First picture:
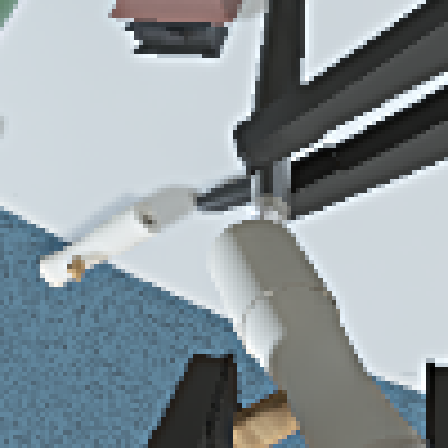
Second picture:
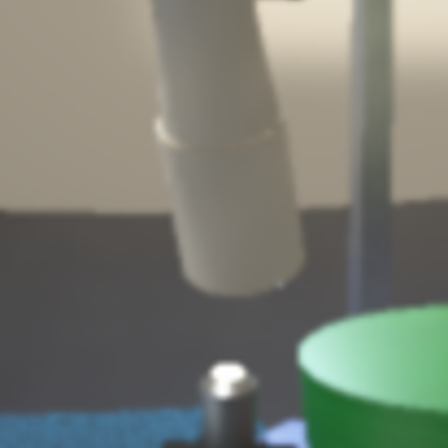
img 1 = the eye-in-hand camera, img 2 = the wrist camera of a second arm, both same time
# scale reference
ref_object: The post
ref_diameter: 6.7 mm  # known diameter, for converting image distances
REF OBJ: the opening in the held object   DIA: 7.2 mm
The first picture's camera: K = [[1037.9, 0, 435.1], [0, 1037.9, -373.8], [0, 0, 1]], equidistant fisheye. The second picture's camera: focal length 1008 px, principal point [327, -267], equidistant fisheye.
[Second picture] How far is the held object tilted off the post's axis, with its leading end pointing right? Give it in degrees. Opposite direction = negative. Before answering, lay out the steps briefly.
Leading end at [244, 262]
30 mm back along its center line: [208, 36]
If it were straight, that would be at [242, 16]
The difference has a component of 34.1 px left
At about 9.0 px/mm, that's 34.1 / 9.0 = 3.8 mm
Its back end leans asin(3.8 / 30) = 7° that way, so its leading end points right
=> 7

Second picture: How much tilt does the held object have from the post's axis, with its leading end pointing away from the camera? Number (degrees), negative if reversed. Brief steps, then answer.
If it were straight, the held object would be seen about 71° from end-on
It's seen about 55° from end-on
Its back end leans 71 - 55 = 16° closer to the camera, so its leading end points farther from the camera
=> 16

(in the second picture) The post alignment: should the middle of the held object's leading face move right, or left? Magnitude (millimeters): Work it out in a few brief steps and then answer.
Leading end at [244, 262], post at [228, 372]
Gap along the axis ≈ 14.6 mm
Pushed straight on, it lands at [246, 370]
Its miss has a component of 17.8 px right
Scale that way ≈ 8.36 px/mm
Offset = 17.8 / 8.36 = 2.1 mm
=> Left, 2.1 mm

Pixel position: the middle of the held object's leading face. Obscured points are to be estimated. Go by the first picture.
[253, 256]

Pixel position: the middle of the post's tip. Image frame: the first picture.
[268, 216]

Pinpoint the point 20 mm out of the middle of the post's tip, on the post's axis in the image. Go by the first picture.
[263, 283]

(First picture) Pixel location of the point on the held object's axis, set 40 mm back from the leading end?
[340, 411]

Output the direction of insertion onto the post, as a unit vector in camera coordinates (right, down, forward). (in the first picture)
[-0.11, 0.02, 0.99]

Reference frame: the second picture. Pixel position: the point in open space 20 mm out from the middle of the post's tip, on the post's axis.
[225, 221]

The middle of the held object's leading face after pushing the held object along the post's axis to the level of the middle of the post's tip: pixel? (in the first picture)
[257, 209]

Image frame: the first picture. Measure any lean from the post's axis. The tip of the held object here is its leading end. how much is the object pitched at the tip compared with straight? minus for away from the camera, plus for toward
-4°

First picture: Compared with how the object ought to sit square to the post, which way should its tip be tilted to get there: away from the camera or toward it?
Toward it

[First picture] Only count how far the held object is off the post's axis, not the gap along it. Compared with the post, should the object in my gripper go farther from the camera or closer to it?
It should go farther from the camera.

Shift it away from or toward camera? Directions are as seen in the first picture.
Away

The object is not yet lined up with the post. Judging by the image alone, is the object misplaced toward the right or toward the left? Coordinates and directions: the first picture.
Toward the left

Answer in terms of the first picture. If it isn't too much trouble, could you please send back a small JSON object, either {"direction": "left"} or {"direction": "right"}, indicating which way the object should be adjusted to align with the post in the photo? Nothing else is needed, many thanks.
{"direction": "right"}
